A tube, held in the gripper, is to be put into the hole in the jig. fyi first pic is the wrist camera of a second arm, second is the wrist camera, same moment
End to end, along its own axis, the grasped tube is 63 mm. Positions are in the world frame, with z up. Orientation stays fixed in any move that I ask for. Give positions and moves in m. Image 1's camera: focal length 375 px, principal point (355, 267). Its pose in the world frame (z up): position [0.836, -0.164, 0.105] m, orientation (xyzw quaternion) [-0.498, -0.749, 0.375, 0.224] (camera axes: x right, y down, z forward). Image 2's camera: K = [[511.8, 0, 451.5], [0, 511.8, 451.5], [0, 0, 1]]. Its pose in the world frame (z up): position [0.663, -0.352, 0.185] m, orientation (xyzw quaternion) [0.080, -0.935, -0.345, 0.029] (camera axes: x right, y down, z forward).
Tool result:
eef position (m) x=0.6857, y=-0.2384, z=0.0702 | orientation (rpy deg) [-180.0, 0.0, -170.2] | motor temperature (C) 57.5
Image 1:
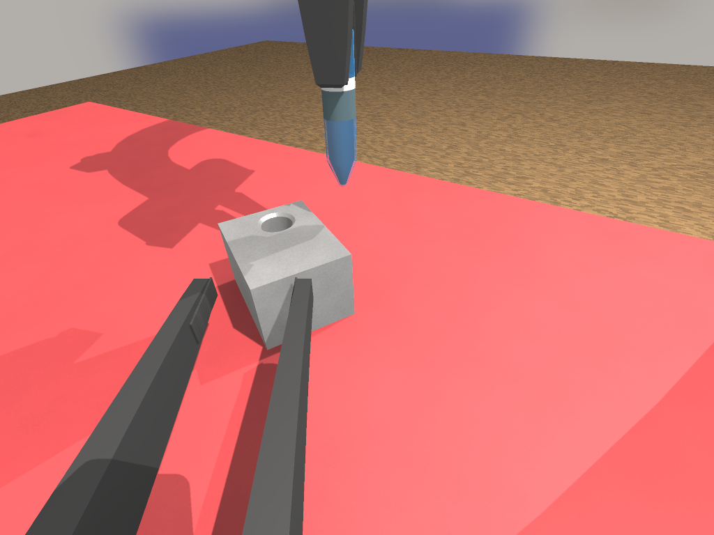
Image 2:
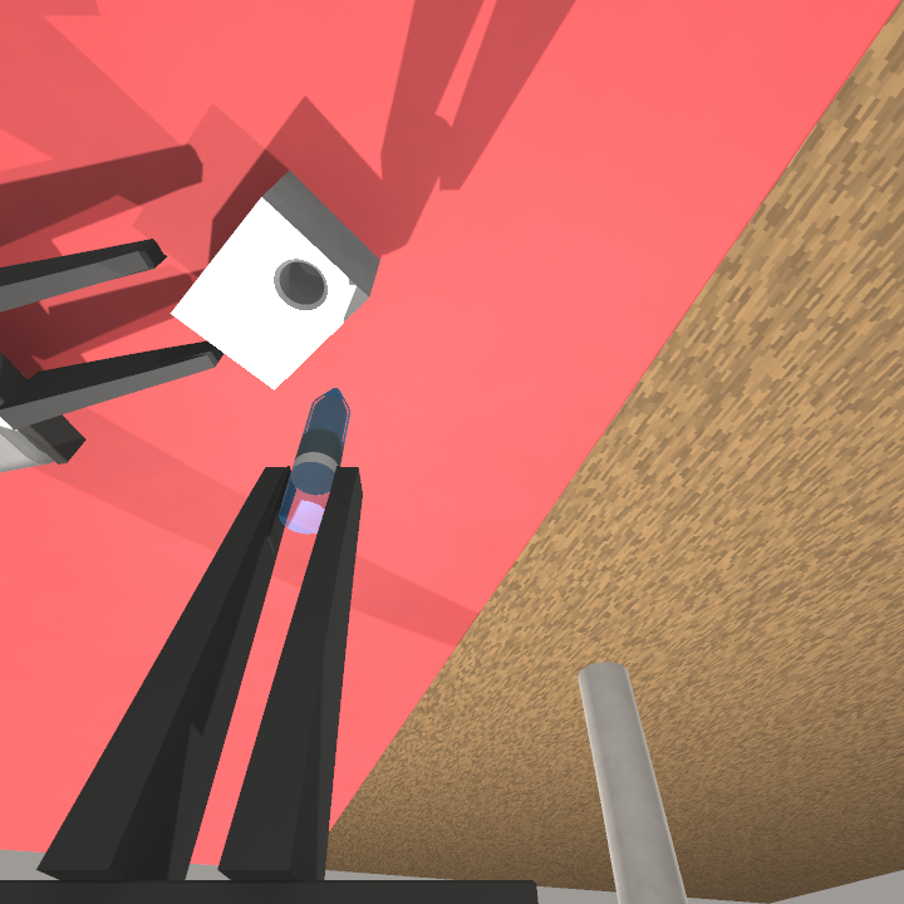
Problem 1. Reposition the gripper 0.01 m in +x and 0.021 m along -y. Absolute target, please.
x=0.6957, y=-0.2594, z=0.0702
